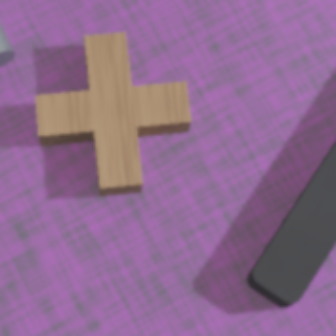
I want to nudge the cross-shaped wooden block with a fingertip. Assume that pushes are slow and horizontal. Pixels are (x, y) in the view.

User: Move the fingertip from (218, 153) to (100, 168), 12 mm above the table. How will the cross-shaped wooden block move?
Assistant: It slides, and turns clockwise by about 35° (seen from above).
